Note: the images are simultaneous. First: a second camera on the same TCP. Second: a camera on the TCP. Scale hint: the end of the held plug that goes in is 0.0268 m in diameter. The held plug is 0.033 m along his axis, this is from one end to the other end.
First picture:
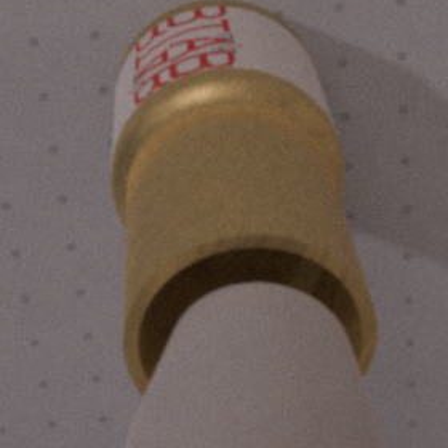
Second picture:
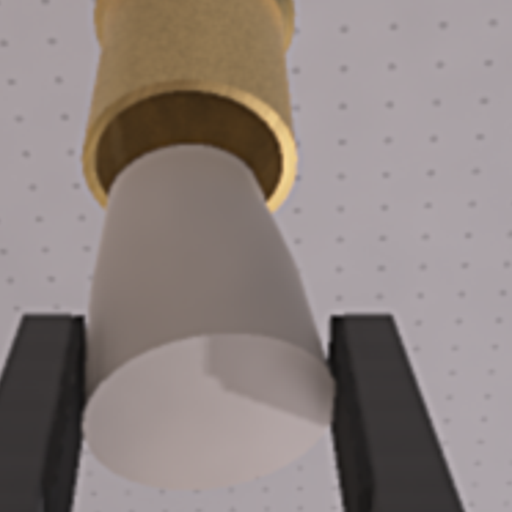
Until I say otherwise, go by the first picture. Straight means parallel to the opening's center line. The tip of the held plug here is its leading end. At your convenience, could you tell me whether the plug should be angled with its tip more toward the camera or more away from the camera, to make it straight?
Toward
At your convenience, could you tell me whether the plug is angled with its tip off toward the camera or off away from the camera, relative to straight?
Away
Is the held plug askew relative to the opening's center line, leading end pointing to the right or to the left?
Right
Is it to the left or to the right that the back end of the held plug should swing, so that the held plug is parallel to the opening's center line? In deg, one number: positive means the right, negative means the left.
+7
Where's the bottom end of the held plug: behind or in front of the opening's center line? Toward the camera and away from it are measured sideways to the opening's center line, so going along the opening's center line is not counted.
In front
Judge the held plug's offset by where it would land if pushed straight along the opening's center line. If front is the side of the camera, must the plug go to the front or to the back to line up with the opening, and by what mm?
To the back, 1.8 mm.
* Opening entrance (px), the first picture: (250, 342)
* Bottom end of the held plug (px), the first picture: (260, 358)
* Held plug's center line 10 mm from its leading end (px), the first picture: (257, 419)
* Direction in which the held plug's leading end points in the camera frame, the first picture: [0.09, -0.40, 0.91]
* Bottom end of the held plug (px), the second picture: (183, 201)
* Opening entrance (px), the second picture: (189, 165)
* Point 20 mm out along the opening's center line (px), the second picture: (185, 272)
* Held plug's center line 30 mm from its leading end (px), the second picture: (208, 392)
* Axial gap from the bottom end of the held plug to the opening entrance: 5.4 mm
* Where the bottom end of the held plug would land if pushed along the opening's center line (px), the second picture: (184, 175)
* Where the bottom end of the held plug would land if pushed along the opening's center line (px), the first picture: (255, 329)
